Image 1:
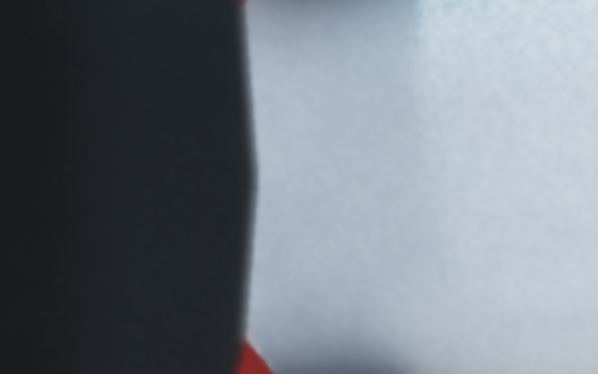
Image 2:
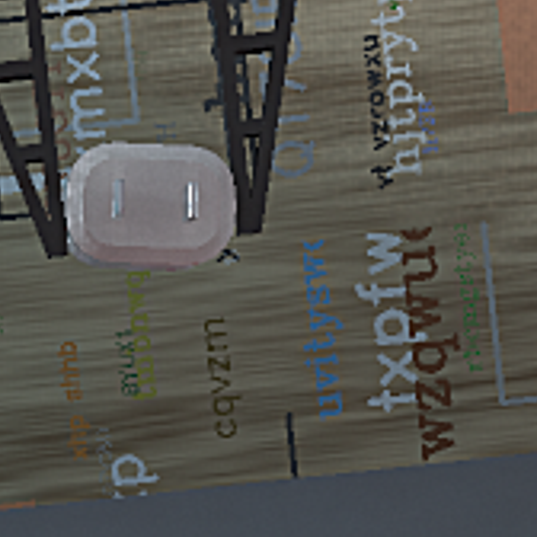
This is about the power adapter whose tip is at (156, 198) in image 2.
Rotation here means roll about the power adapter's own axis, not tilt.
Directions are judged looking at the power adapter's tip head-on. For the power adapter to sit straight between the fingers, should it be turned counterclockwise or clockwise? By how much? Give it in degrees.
Counterclockwise, 9°

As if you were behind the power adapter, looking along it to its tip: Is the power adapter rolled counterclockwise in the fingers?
Yes
